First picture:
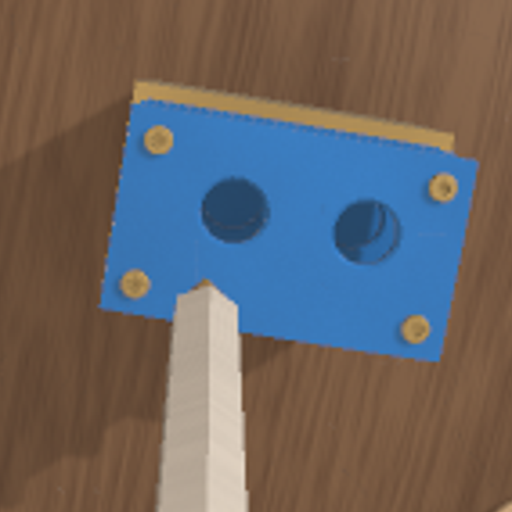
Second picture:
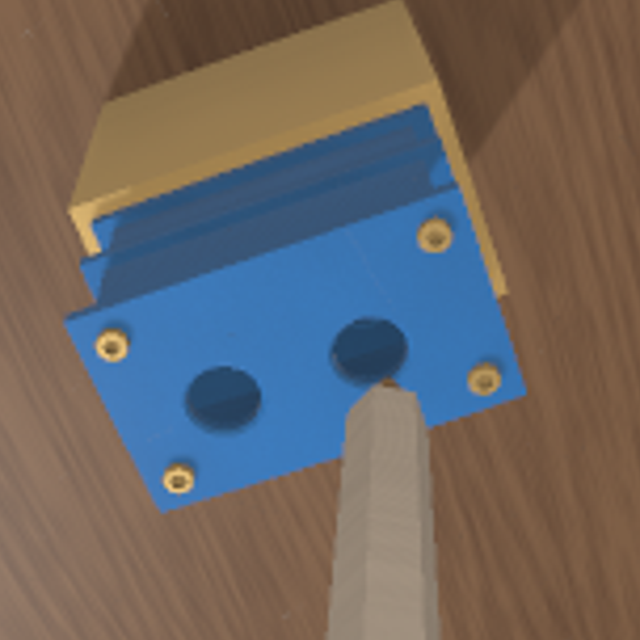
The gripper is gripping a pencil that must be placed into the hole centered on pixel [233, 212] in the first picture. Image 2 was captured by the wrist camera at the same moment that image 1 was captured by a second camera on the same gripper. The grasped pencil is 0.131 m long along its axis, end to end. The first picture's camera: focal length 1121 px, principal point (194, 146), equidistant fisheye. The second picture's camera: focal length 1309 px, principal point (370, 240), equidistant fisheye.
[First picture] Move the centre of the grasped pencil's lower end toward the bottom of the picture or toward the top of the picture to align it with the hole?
up
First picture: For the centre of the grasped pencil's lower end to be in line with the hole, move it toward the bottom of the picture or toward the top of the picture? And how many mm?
up, 7.7 mm
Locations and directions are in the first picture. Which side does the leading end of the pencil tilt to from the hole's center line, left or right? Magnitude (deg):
left, 1°
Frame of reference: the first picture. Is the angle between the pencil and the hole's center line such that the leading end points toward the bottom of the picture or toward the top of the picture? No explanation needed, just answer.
up
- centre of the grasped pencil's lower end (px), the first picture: (205, 281)
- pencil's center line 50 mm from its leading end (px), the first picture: (201, 447)
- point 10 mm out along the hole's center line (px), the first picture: (233, 220)
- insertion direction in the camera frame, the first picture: [0.03, -0.06, 1.00]
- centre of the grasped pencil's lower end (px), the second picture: (387, 380)
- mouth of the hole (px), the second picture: (371, 352)
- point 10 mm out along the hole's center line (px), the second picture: (377, 387)
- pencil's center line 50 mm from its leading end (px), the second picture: (385, 570)
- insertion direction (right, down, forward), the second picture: [-0.08, -0.41, 0.91]
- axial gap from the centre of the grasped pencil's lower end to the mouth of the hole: 23.1 mm
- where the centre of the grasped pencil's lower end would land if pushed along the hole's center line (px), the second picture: (372, 299)
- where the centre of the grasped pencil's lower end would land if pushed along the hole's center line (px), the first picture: (207, 256)
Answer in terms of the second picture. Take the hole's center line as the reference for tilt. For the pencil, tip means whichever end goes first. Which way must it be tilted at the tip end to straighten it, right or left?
left
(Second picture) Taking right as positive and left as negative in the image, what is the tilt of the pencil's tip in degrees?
4°
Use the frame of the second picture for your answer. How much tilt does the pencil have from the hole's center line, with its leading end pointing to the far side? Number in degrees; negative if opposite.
10
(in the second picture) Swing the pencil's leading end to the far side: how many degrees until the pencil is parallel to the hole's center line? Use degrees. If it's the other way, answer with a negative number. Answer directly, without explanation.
-10
